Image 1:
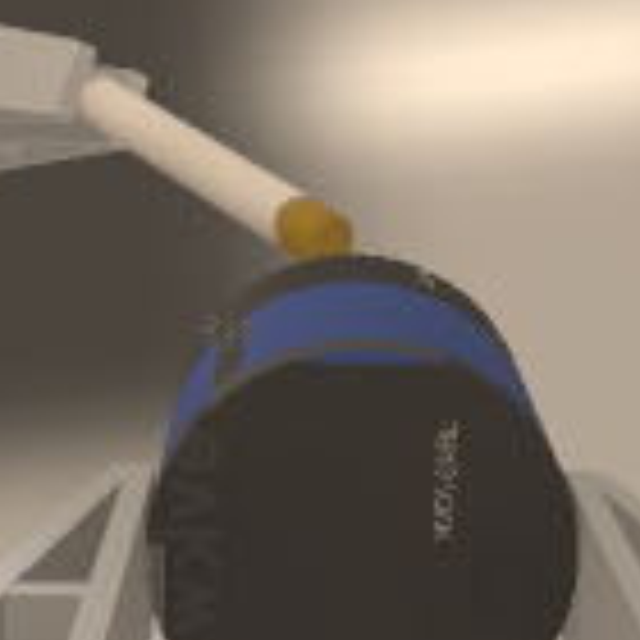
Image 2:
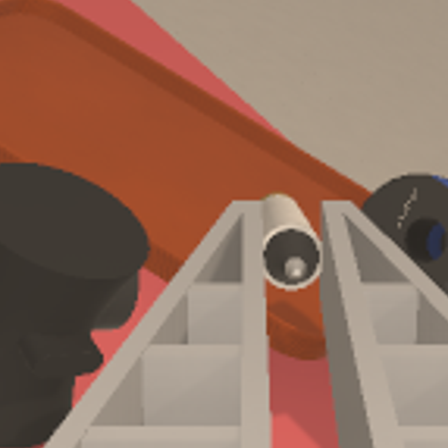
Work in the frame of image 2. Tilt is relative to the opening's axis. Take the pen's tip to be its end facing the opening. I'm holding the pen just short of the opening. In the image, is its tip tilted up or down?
Up
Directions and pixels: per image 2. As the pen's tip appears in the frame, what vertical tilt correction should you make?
Tip tilted down
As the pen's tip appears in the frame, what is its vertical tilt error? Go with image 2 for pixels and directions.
Tip tilted up
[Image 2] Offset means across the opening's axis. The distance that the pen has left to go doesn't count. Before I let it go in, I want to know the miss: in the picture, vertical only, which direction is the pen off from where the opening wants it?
Up
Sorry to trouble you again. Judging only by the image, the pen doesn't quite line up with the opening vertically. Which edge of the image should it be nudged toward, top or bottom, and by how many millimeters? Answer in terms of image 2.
Bottom, 1 mm
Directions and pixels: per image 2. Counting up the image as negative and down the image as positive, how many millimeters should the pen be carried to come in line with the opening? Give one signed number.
+1 mm
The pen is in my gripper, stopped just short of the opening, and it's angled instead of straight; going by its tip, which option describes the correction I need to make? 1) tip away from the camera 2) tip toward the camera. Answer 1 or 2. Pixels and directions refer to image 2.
2
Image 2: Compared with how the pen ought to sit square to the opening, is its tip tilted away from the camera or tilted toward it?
Away from the camera
